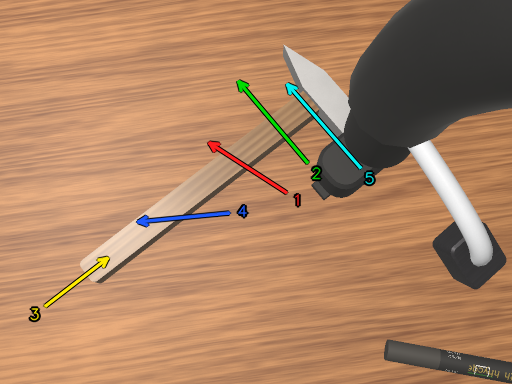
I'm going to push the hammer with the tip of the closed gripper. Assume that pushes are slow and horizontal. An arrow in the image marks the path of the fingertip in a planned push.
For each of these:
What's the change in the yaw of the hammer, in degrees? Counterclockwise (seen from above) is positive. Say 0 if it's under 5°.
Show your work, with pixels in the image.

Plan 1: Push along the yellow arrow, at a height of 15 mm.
Center of mass: (306, 109)
Path: (45, 305) to (107, 258)
Looking along the push, its line passes 2 mm left of the center of mass.
That leaves almost no lever to turn it.
Answer: 0
